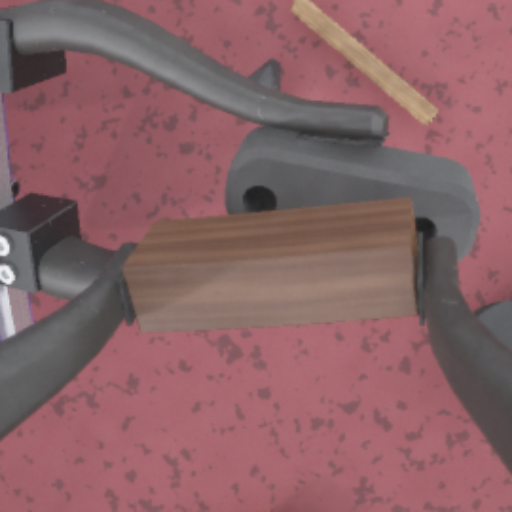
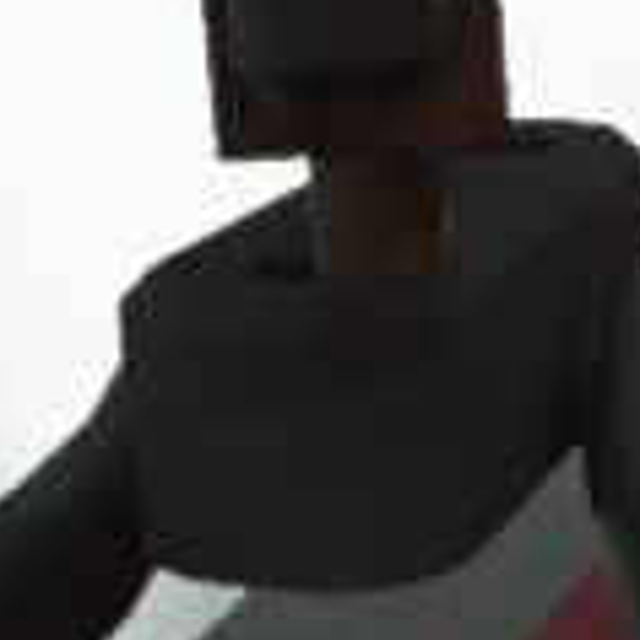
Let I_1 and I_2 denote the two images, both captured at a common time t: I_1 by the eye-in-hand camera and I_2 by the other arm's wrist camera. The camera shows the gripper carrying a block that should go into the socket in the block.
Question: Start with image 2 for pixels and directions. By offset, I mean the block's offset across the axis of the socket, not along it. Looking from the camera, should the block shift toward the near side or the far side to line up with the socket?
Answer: Far side

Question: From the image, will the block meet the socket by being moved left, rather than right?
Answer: No

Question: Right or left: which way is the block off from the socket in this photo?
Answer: It's off to the left.

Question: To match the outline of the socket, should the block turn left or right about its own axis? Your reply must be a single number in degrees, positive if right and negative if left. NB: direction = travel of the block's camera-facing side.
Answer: -19.2

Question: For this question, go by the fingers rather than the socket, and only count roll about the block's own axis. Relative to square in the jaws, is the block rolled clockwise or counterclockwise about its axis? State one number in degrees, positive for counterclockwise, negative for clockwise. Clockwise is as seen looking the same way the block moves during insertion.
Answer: 4.0

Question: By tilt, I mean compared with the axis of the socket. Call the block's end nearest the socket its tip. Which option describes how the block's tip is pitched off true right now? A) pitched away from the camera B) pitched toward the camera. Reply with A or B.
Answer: A
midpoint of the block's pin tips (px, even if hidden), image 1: (291,224)
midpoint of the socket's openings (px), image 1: (340,217)
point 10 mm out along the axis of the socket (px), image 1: (337,240)
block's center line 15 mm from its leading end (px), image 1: (279,258)
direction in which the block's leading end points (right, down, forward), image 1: [0.05, -0.27, 0.96]
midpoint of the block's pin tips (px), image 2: (394,189)
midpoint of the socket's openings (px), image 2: (419,200)
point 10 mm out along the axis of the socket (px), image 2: (408,39)
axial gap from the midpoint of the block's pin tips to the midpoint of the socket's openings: 2.8 mm
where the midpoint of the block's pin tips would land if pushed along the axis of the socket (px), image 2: (397,237)
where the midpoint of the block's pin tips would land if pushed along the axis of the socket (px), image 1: (292,218)
